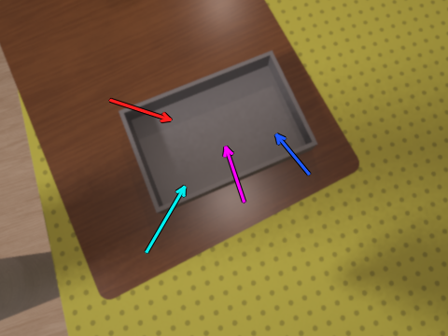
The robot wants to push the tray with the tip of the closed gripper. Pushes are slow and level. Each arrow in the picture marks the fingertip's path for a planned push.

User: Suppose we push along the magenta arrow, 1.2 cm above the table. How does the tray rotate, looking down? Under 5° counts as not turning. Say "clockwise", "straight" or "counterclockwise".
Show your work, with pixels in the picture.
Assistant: The push goes from (244, 201) to (226, 147).
In the picture, it goes mostly up.
The center of mass is at (218, 132).
The push's line passes through the center of mass.
Pushing up, through the center of mass, slides it with almost no turn.
Answer: straight
